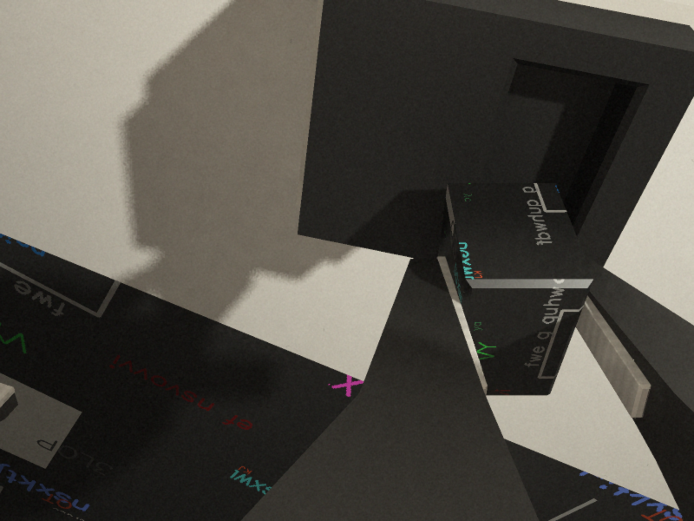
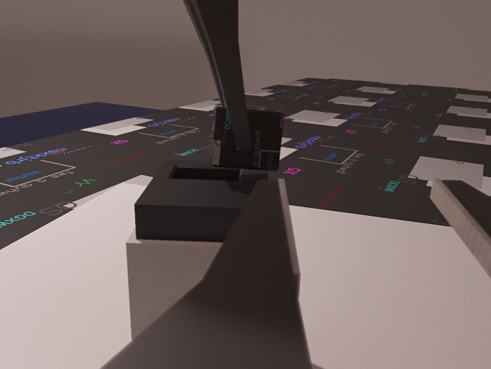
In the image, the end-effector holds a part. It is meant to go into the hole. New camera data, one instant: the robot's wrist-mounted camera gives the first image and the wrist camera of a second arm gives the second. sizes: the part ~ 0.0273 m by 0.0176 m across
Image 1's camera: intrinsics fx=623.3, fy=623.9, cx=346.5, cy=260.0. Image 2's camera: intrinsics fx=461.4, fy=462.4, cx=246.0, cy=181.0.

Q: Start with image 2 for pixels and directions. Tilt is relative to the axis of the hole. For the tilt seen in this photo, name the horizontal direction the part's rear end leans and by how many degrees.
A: Right, 4.1°
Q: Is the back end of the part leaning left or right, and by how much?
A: Right, 4.1°
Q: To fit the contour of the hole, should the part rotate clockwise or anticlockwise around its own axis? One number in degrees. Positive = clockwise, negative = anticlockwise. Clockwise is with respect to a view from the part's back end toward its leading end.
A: 7.9
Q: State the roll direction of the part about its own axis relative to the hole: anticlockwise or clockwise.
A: anticlockwise
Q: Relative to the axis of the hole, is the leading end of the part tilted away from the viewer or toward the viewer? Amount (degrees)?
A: toward, 8.5 deg
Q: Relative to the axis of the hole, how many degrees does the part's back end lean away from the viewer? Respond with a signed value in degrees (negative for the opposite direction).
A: 8.5
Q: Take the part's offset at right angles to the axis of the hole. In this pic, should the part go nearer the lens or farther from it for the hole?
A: Farther
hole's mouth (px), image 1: (546, 158)
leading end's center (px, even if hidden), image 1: (487, 241)
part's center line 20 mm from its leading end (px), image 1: (508, 327)
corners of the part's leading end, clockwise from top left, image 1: (451, 184), (547, 184), (518, 291), (437, 291)
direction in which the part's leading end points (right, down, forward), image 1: [0.00, -0.69, 0.73]
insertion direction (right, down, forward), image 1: [0.15, -0.62, 0.77]
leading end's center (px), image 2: (242, 166)
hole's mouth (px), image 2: (206, 172)
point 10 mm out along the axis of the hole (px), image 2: (206, 150)
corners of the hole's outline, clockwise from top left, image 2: (177, 165), (240, 167), (238, 180), (170, 177)
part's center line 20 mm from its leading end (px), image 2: (247, 118)
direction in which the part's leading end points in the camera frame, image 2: [-0.09, 0.98, 0.17]
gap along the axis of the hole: 5.0 mm
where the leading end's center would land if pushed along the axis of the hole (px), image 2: (242, 177)
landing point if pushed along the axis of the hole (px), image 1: (487, 225)
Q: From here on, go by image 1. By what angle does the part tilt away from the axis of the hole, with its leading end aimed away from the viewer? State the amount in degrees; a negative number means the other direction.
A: -6.7
